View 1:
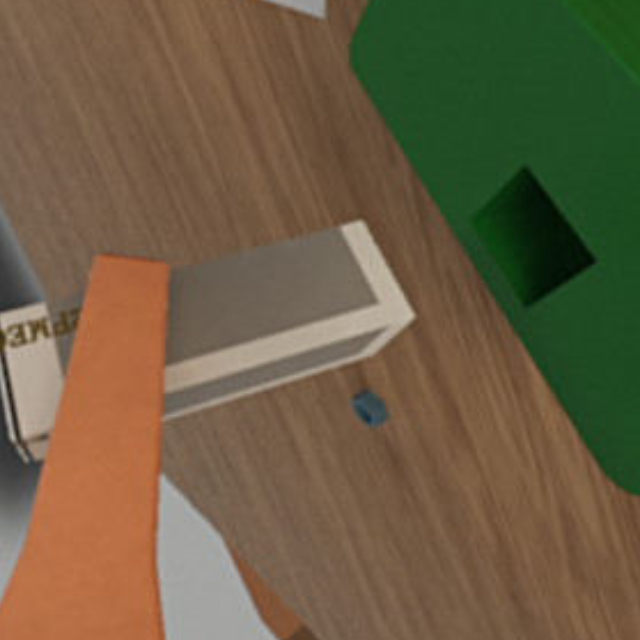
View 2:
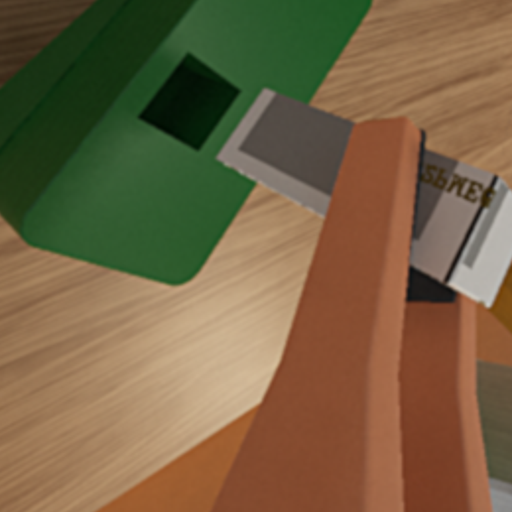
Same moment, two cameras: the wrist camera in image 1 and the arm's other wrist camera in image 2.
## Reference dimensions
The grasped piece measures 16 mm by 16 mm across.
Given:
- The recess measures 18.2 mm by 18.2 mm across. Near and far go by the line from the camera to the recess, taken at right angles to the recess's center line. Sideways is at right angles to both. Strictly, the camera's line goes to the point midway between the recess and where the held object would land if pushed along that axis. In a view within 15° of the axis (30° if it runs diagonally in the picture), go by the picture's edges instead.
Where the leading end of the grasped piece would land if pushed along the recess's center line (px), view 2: (189, 104)
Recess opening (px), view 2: (193, 103)
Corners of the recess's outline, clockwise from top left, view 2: (188, 51), (241, 90), (198, 152), (136, 117)
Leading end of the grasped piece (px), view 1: (369, 289)
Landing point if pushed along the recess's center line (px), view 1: (526, 244)
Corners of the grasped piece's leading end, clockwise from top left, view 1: (364, 220), (417, 316), (374, 353), (331, 267)
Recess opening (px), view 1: (525, 239)
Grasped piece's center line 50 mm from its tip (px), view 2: (462, 230)
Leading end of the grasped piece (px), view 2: (266, 139)
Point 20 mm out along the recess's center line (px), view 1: (423, 267)

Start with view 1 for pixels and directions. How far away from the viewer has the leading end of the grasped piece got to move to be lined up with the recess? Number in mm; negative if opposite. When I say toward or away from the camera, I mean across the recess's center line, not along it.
-0.4

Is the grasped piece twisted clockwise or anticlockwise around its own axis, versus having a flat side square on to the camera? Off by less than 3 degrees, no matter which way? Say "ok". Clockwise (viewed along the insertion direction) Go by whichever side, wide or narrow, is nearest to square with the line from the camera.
Anticlockwise
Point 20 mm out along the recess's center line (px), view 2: (242, 125)
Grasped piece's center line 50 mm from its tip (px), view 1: (52, 380)
